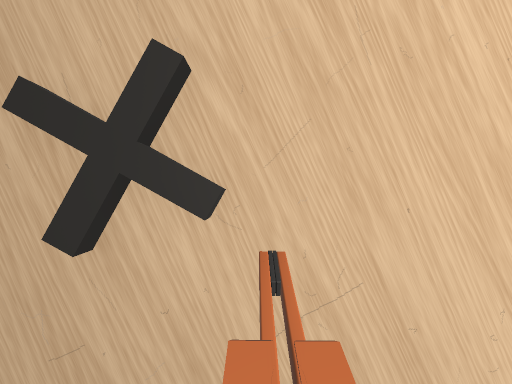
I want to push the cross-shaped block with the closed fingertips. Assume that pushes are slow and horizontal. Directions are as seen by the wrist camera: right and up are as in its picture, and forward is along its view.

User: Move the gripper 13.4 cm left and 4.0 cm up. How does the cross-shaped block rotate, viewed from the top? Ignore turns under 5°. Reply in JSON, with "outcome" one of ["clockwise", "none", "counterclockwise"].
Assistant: {"outcome": "clockwise"}

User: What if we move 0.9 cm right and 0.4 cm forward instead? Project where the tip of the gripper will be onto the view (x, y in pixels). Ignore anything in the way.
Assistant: [285, 254]

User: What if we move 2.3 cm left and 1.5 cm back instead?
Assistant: [230, 265]
